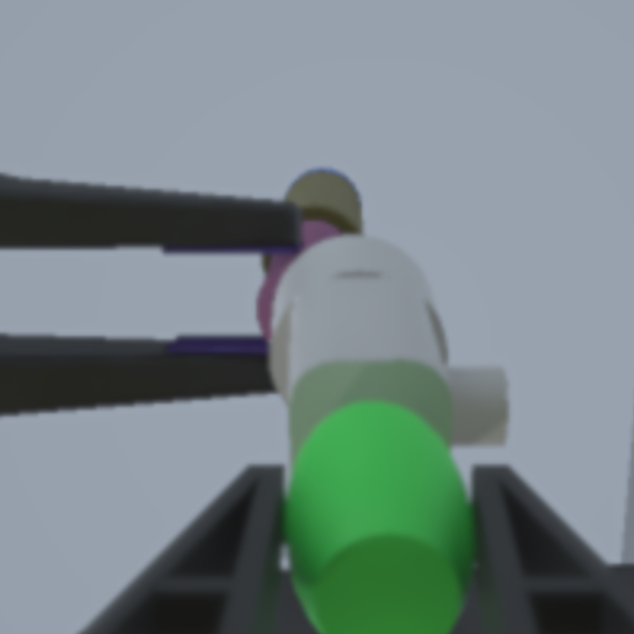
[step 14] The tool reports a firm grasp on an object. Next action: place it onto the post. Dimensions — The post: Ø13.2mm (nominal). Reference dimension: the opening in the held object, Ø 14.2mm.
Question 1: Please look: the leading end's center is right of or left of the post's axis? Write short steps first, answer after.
Leading end at (354, 313), post at (303, 311)
Gap along the axis ≈ 1.4 mm
Pushed straight on, it lands at (354, 311)
Its miss has a component of 50.3 px right
Scale that way ≈ 7.49 px/mm
Offset = 50.3 / 7.49 = 6.7 mm
Answer: Right
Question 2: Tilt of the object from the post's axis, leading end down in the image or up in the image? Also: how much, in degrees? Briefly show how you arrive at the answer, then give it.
Leading end at (354, 313)
50 mm back along its center line: (370, 456)
If it were straight, that would be at (357, 396)
The difference has a component of 60.7 px down in the image
At about 9.89 px/mm, that's 60.7 / 9.89 = 6.1 mm
Its tail end leans asin(6.1 / 50) = 7° that way, so its leading end points up in the image
Answer: 7° up
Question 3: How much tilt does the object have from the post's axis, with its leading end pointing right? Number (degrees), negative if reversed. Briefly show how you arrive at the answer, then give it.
Leading end at (354, 313)
50 mm back along its center line: (370, 456)
If it were straight, that would be at (357, 396)
The difference has a component of 13.4 px right
At about 10.17 px/mm, that's 13.4 / 10.17 = 1.3 mm
Its tail end leans asin(1.3 / 50) = 1° that way, so its leading end points left
Answer: -1
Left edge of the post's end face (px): (269, 311)
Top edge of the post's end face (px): (303, 277)
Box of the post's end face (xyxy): [269, 278, 337, 345]
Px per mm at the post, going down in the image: 7.4
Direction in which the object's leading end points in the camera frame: [-0.05, -0.30, 0.95]
